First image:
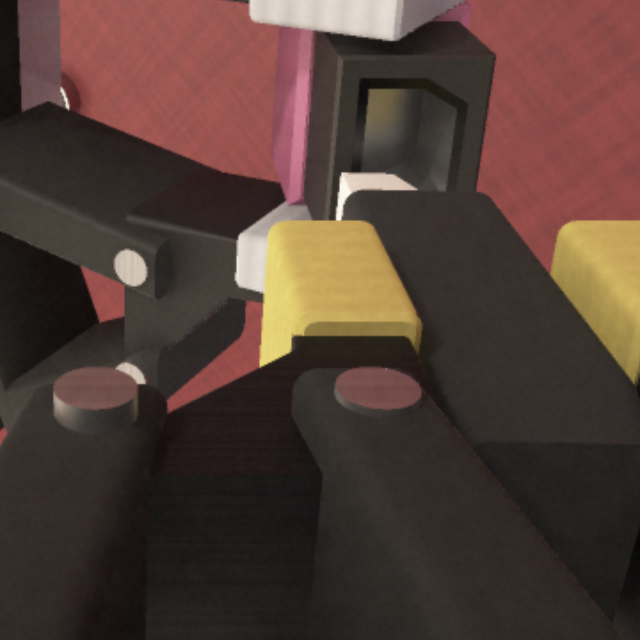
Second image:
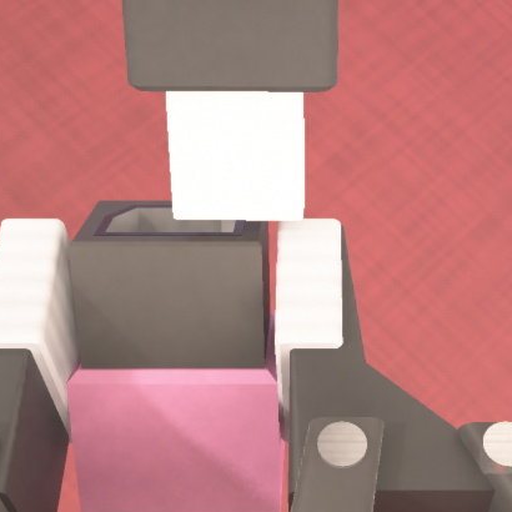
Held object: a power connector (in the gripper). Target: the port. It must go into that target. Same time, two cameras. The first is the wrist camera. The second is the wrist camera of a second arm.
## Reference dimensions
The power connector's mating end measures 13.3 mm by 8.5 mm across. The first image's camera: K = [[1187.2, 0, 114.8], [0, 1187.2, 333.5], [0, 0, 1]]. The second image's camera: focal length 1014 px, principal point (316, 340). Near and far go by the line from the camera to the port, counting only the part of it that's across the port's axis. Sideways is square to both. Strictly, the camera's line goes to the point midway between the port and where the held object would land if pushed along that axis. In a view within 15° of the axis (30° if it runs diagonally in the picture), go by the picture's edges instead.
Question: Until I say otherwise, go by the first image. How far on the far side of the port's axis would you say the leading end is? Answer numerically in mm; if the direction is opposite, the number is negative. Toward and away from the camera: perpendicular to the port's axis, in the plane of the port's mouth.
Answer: 5.0
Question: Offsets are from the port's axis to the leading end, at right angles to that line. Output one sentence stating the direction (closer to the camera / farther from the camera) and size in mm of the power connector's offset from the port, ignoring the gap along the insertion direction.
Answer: The power connector is 5.0 mm farther from the camera.
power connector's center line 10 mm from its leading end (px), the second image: (238, 114)
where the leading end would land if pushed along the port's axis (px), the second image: (242, 228)
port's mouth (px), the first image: (406, 155)
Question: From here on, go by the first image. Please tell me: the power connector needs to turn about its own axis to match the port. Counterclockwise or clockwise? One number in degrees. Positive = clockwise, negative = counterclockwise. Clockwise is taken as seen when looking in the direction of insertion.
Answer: -1.4
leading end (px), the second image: (241, 208)
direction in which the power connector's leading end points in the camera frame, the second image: [0.00, 0.91, 0.42]
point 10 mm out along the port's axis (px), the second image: (168, 129)
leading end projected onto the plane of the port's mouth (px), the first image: (371, 226)
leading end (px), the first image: (375, 234)
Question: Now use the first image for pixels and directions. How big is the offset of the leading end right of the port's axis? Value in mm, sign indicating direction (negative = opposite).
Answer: -6.5
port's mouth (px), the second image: (174, 219)
